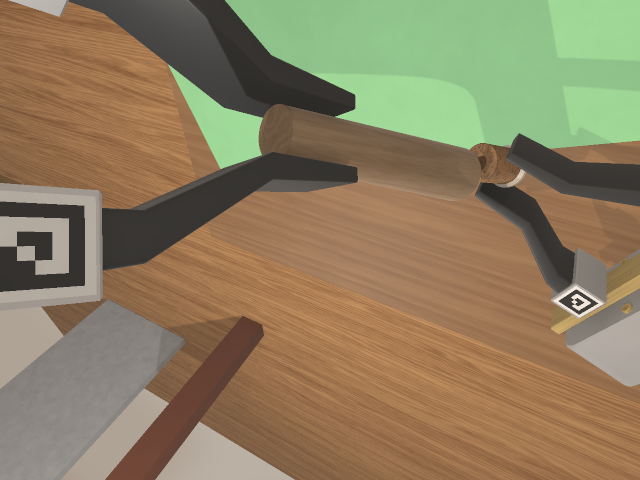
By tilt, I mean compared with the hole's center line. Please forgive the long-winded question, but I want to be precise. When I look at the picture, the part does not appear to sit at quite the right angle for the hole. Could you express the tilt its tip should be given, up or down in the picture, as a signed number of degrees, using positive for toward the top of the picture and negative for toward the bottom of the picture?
+3°
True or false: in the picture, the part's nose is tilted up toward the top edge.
False
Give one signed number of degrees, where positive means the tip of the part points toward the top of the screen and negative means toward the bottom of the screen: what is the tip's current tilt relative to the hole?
-3
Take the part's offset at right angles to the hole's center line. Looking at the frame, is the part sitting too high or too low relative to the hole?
Too low
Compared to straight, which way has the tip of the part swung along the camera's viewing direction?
Away from the camera
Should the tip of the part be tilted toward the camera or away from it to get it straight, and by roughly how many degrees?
Toward the camera, 11°
